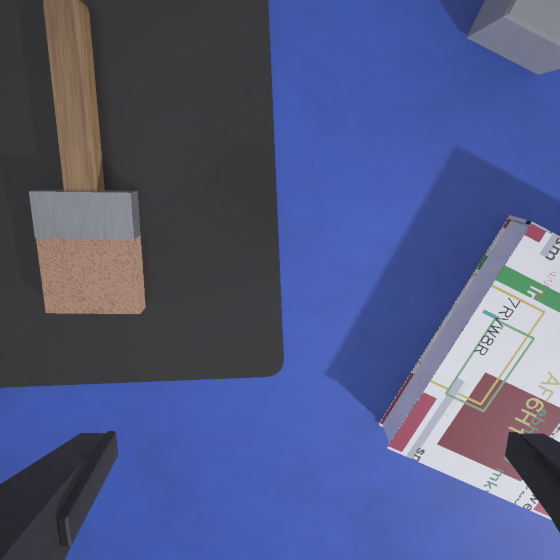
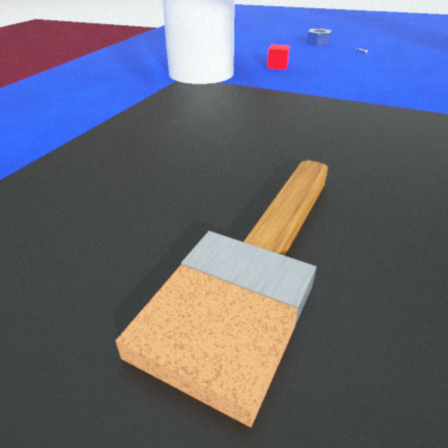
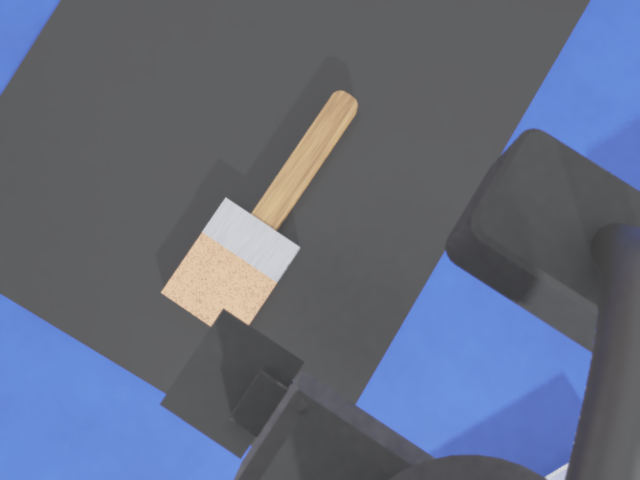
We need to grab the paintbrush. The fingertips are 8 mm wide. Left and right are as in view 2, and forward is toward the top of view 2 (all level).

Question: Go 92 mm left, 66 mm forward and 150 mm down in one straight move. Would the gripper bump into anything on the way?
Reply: No.
